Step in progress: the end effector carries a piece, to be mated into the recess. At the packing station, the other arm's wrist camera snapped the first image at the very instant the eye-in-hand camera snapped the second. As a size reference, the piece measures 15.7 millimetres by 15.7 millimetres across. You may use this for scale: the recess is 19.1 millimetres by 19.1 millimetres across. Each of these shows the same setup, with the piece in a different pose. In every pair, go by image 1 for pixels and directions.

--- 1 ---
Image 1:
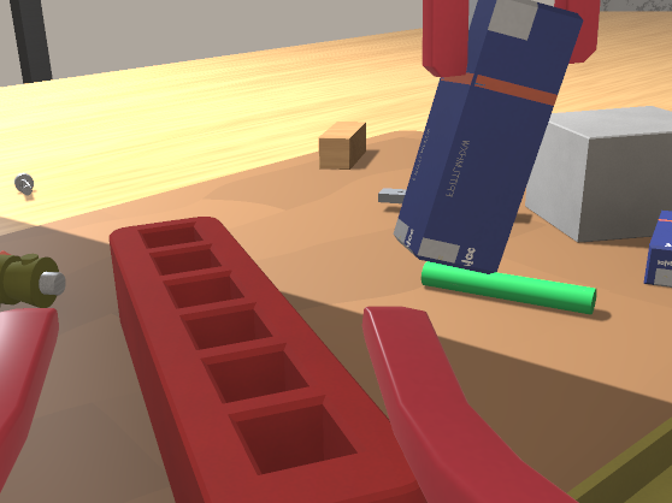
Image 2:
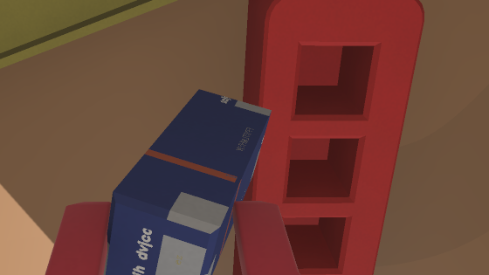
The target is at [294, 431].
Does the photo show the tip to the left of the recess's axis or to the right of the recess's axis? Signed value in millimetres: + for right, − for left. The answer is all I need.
28.3
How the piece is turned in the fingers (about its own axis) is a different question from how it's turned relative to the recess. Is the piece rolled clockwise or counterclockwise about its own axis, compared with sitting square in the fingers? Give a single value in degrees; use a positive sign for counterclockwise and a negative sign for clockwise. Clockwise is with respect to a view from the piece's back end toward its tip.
-10
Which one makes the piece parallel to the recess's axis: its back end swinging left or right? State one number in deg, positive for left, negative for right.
16
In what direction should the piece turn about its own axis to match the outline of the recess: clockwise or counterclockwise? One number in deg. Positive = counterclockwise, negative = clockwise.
11

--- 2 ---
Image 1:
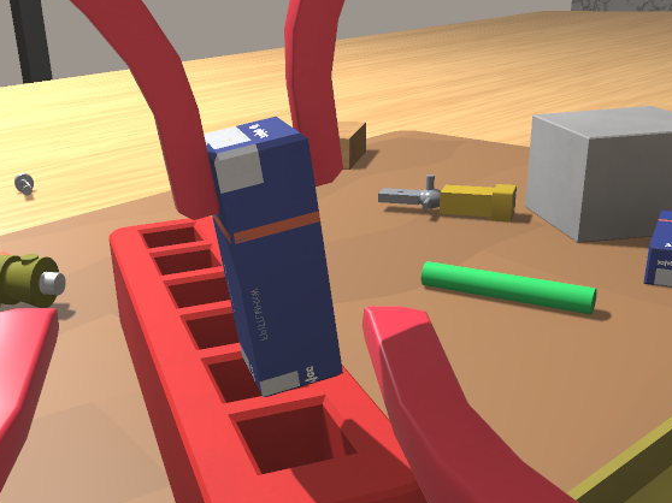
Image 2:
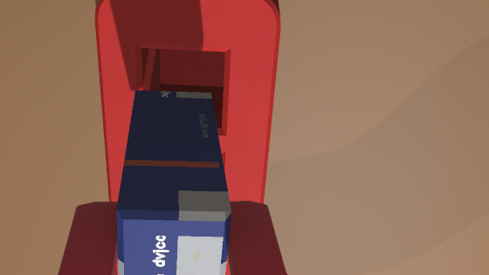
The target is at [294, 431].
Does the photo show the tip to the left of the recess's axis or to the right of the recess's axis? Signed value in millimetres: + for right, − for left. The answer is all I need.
-0.1
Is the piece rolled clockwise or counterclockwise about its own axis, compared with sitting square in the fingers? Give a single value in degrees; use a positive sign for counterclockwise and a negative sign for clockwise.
-2
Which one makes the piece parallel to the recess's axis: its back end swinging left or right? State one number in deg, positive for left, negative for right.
-7
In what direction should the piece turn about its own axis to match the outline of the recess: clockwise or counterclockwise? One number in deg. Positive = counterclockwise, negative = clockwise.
2

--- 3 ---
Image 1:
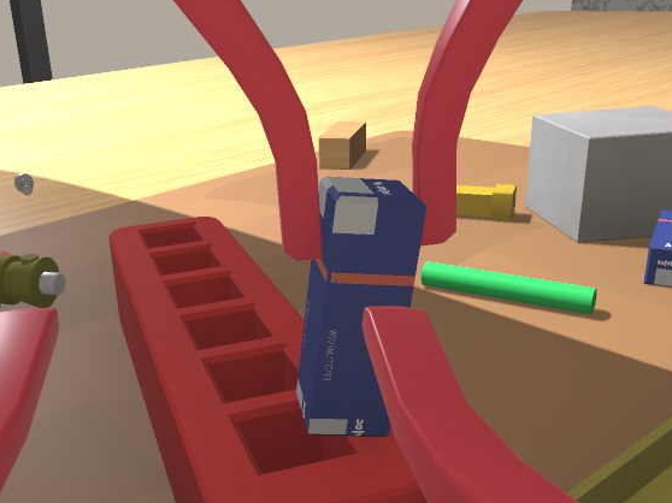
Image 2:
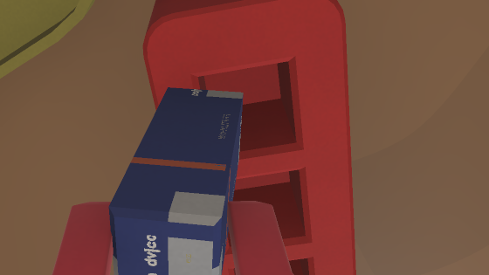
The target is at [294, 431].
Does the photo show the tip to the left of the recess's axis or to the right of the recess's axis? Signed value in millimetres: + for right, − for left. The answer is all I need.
9.2
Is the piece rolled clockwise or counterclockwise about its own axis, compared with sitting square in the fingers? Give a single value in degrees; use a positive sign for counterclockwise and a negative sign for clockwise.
0
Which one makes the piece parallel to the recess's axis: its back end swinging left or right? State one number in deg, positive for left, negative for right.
8
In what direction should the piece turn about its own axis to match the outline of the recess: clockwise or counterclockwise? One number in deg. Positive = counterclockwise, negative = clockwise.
11

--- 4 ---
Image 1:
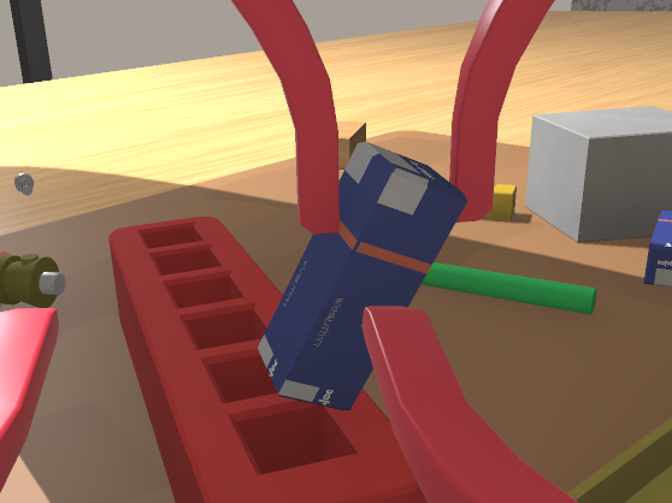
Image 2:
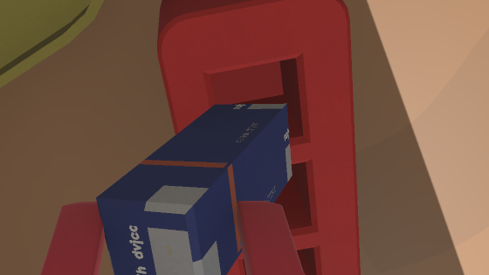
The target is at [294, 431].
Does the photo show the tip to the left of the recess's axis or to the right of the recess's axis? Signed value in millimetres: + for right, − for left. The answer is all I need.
1.6
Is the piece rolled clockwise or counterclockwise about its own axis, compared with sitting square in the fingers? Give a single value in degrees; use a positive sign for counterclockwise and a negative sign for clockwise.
10
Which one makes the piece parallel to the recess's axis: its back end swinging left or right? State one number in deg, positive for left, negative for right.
27
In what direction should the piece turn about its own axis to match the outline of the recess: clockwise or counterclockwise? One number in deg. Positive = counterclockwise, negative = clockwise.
1
